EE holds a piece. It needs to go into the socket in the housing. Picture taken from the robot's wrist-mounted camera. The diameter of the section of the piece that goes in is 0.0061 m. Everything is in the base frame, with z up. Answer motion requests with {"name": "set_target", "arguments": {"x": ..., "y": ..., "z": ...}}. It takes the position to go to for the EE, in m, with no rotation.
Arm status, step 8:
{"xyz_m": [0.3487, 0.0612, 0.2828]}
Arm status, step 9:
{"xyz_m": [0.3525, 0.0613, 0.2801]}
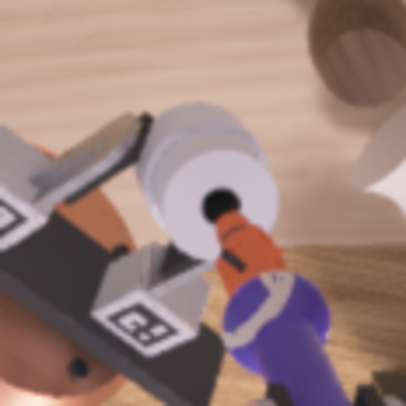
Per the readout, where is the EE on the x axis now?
0.3525 m

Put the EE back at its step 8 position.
{"name": "set_target", "arguments": {"x": 0.3487, "y": 0.0612, "z": 0.2828}}

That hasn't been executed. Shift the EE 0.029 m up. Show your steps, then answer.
Now at [0.3525, 0.0613, 0.2801]
Move by [0.0000, 0.0000, 0.0290]
x: 0.3525 + 0.0000 = 0.3525
y: 0.0613 + 0.0000 = 0.0613
z: 0.2801 + 0.0290 = 0.3091
Answer: {"name": "set_target", "arguments": {"x": 0.3525, "y": 0.0613, "z": 0.3091}}
